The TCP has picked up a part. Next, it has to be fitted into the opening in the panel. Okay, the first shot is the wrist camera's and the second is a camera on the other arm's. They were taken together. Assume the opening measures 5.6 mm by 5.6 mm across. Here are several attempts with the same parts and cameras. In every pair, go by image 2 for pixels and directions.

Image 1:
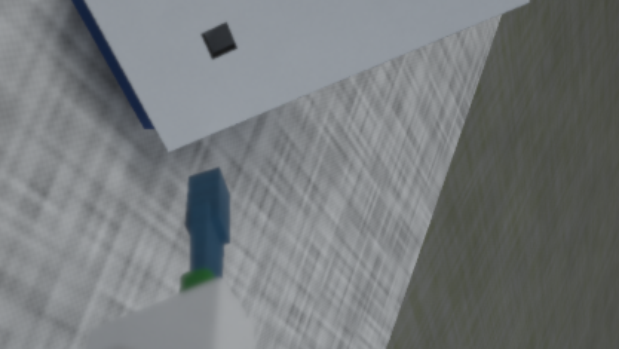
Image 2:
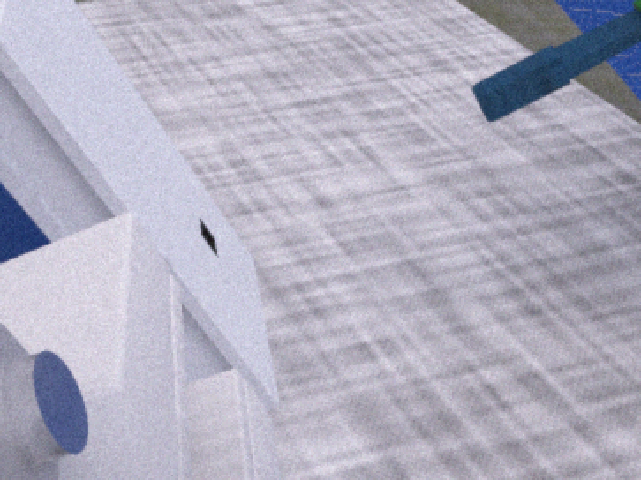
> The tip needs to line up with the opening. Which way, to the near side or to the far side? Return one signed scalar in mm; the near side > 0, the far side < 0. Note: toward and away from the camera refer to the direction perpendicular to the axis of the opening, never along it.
1.3
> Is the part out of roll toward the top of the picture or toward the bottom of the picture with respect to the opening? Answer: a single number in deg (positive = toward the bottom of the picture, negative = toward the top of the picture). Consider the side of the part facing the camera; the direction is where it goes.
-5

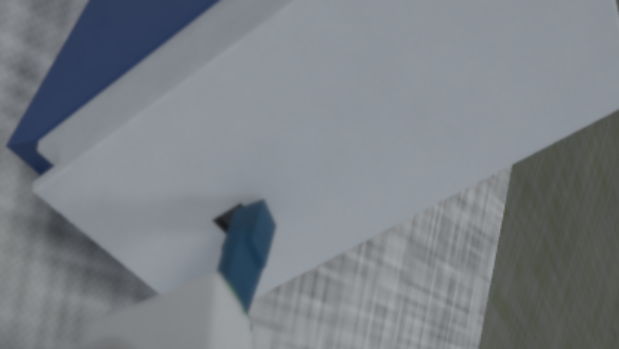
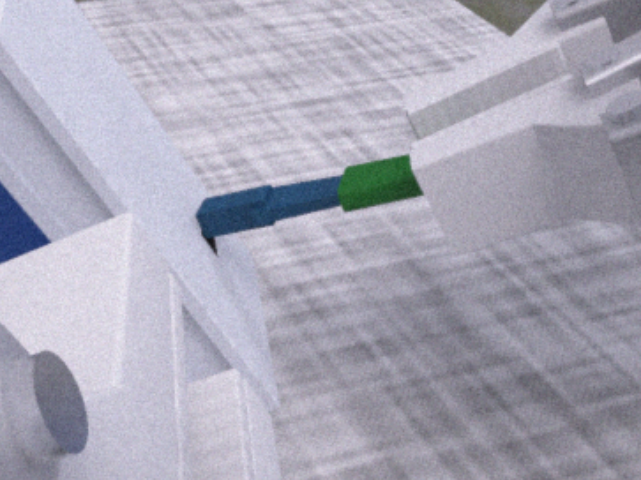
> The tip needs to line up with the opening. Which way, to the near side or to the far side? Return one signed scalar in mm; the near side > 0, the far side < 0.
-2.2
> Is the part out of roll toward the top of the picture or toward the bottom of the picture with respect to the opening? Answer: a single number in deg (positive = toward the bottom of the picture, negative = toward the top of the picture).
-8

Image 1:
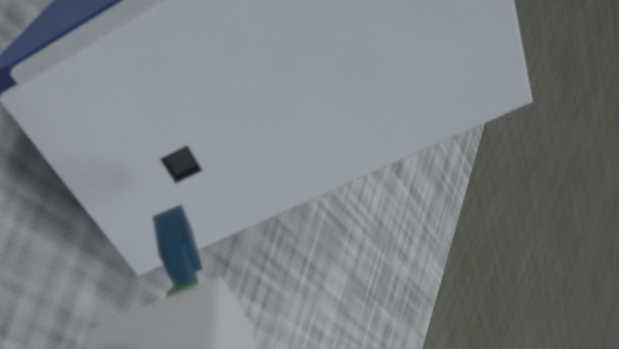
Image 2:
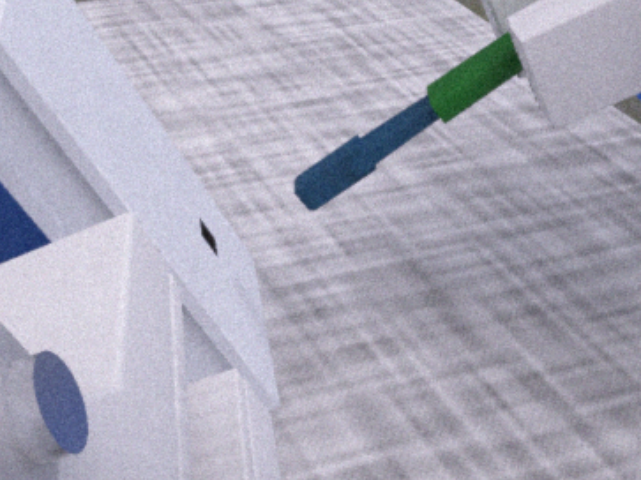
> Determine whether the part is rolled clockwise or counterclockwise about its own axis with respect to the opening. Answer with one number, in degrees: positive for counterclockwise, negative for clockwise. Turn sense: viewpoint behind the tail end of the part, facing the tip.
-9

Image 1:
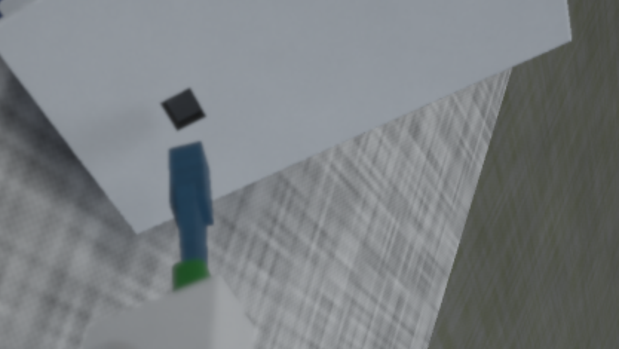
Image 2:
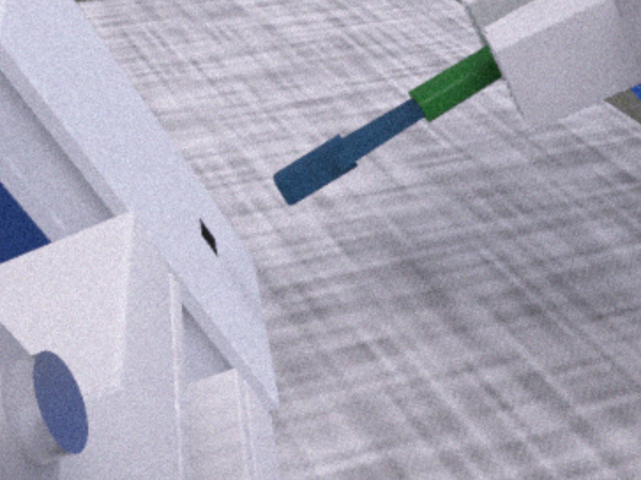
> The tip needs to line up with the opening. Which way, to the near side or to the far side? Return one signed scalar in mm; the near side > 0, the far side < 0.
-0.8
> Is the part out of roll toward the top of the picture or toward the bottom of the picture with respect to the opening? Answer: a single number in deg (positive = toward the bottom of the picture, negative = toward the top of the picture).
-14

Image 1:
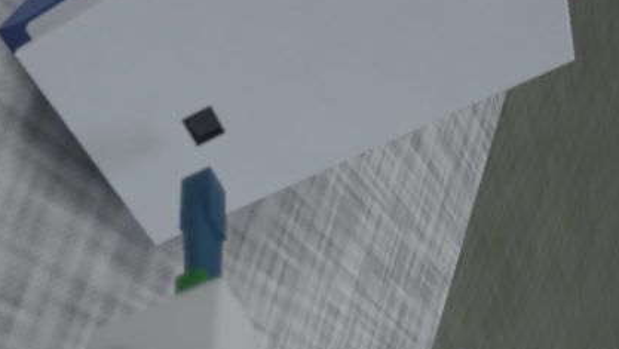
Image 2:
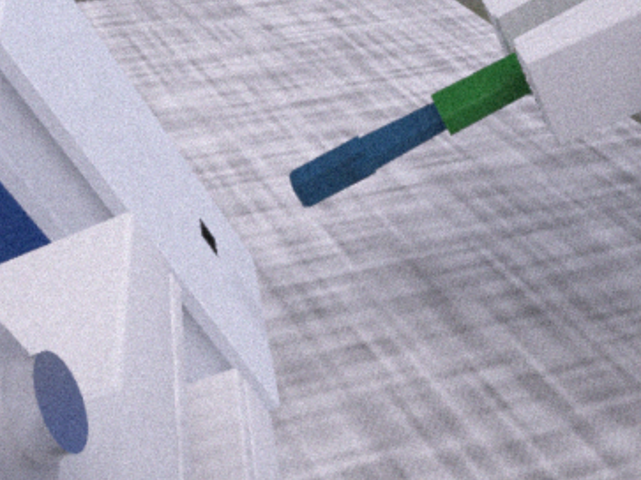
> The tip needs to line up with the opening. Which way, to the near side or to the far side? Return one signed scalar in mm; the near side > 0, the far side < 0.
0.0
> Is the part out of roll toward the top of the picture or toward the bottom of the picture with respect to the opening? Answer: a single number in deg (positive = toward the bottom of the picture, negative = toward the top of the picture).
0

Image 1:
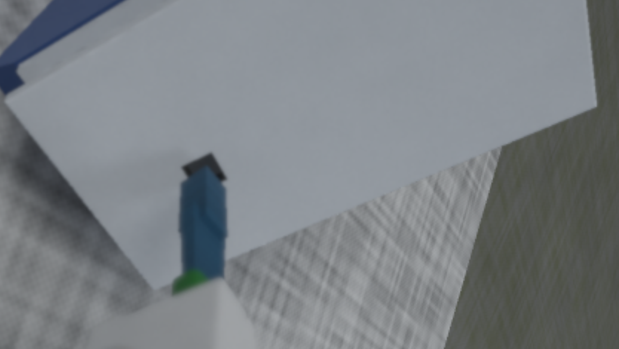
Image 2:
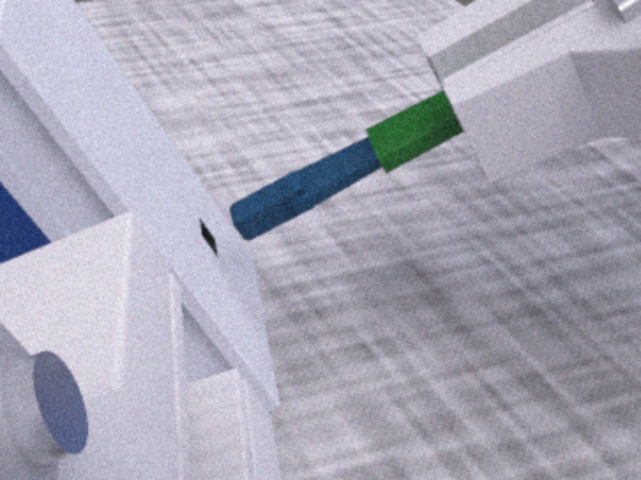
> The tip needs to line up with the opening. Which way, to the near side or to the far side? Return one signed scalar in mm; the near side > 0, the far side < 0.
-2.2
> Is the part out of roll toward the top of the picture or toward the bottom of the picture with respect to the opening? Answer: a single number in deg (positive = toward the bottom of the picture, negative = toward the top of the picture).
9
